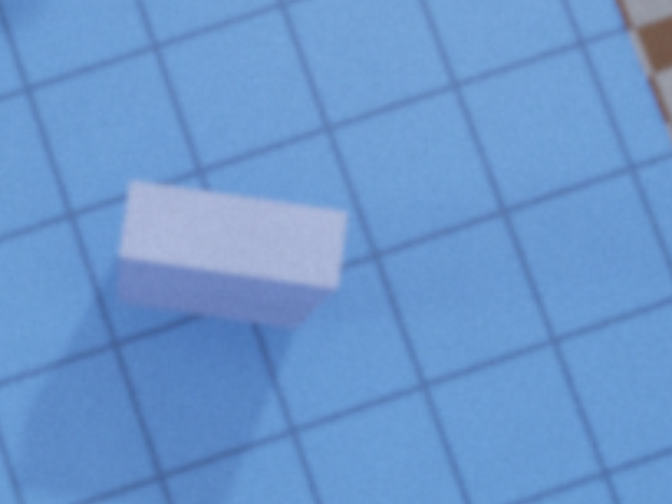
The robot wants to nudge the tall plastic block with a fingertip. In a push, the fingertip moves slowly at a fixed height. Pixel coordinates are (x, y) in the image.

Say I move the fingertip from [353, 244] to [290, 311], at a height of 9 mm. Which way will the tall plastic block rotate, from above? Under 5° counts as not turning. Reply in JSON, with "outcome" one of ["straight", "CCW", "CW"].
{"outcome": "CW"}
